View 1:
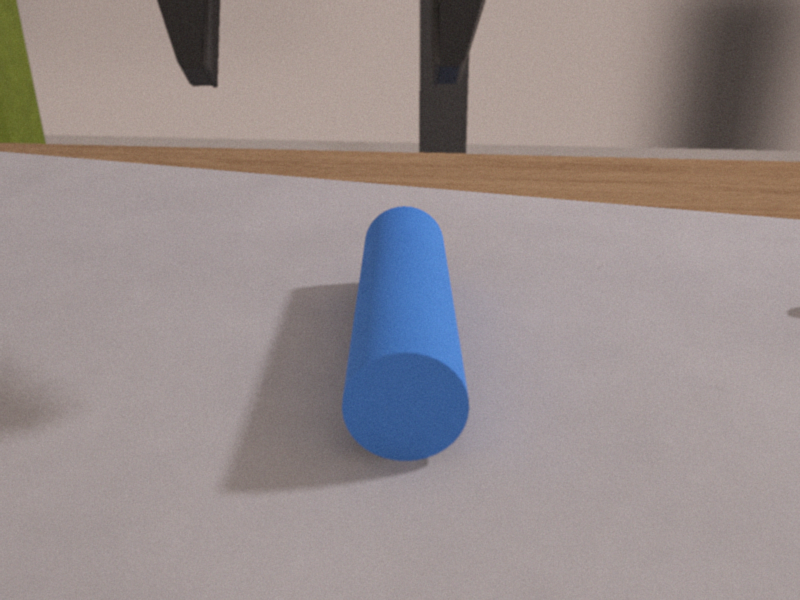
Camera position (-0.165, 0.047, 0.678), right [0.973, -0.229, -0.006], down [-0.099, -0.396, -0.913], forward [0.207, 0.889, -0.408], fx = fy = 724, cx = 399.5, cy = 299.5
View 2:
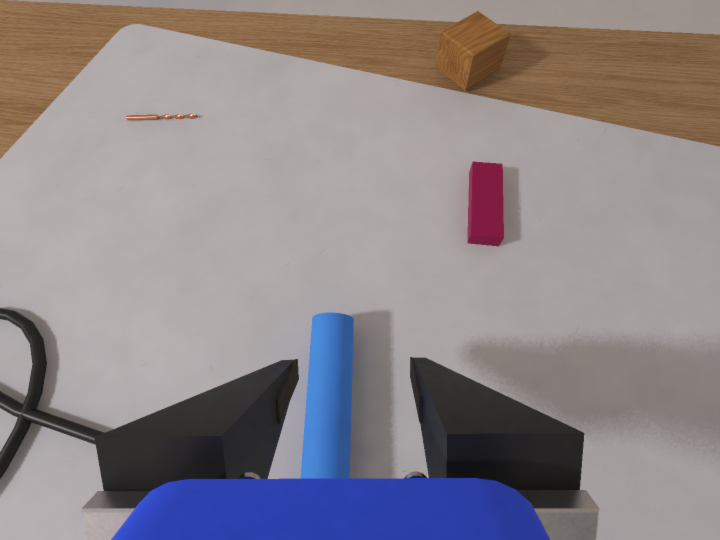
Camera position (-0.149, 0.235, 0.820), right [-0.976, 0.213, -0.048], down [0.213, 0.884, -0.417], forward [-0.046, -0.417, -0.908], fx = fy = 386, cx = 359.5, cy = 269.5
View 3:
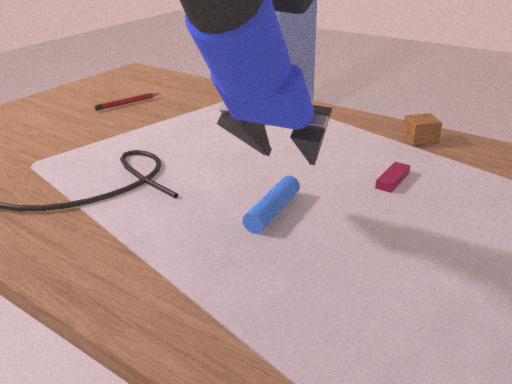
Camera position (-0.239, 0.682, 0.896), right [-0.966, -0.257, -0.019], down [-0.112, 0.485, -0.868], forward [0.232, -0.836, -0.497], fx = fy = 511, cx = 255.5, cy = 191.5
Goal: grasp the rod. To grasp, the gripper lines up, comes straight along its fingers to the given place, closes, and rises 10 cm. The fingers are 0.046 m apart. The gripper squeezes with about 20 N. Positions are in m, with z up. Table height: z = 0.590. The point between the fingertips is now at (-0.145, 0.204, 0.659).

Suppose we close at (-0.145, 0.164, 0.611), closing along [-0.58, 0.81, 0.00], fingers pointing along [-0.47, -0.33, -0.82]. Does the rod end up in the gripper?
No.
